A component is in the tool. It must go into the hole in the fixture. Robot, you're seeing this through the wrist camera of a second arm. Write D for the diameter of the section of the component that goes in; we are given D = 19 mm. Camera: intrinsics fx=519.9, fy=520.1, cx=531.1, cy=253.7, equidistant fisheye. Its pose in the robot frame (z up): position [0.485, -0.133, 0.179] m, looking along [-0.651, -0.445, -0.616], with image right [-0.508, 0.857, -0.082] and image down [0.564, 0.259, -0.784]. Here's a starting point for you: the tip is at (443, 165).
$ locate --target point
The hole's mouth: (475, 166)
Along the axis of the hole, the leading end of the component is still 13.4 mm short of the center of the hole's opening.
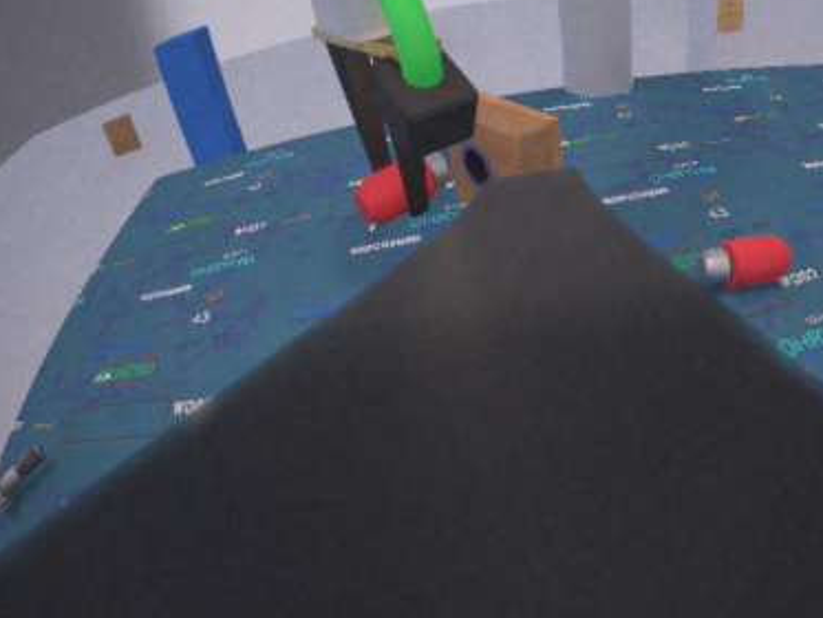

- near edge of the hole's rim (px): (484, 162)
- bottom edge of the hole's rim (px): (483, 183)
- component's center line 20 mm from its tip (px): (411, 182)
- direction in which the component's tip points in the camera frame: [0.71, -0.49, 0.50]
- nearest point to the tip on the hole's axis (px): (454, 176)
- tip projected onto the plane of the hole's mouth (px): (464, 155)
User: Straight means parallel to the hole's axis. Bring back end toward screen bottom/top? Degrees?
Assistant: Toward screen top, 2°
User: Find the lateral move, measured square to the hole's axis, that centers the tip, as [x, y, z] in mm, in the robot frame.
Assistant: [2.8, 8.7, -3.5]
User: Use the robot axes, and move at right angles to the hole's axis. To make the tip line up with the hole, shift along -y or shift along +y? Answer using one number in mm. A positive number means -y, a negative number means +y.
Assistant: -8.7
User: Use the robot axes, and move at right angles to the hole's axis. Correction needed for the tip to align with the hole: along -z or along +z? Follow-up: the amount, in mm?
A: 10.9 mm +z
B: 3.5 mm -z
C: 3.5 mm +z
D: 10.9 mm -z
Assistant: B
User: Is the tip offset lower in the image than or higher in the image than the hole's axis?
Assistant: higher
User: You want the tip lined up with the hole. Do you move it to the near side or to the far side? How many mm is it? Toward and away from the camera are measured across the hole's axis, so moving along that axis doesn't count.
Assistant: Hard to tell from this view: probably between 9.0 mm to the near side and 1.0 mm to the far side. I'd look again from closer, or from another side.
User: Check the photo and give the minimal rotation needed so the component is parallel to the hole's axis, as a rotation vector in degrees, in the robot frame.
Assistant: [0, -1, -2]
